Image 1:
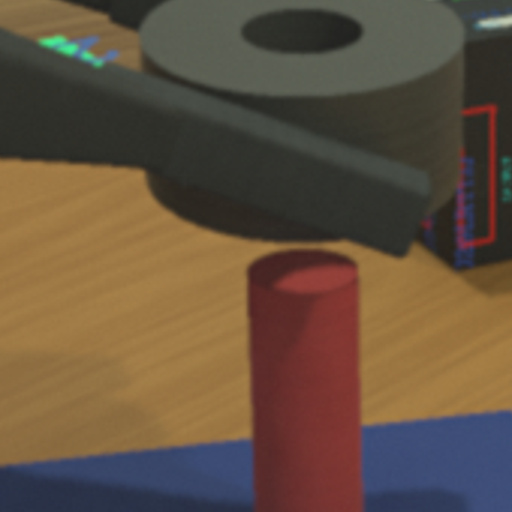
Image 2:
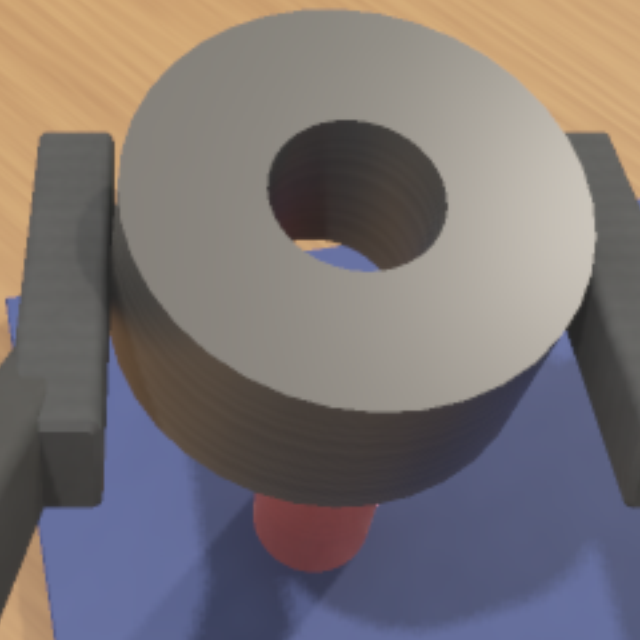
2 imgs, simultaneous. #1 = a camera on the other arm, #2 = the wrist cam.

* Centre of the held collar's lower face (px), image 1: (303, 172)
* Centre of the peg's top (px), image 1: (302, 270)
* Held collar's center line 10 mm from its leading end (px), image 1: (302, 85)
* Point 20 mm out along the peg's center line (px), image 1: (298, 90)
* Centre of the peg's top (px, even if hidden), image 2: (345, 367)
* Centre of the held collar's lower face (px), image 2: (318, 307)
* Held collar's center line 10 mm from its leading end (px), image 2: (341, 239)
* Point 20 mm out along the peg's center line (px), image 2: (374, 243)
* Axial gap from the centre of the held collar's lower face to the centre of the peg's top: 9.8 mm
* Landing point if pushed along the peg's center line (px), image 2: (308, 364)
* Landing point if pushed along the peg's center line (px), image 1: (305, 258)
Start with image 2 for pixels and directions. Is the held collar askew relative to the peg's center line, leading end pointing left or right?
Left
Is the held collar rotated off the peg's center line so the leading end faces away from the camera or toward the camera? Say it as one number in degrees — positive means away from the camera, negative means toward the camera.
-2
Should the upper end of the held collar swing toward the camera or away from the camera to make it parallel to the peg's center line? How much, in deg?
2° toward
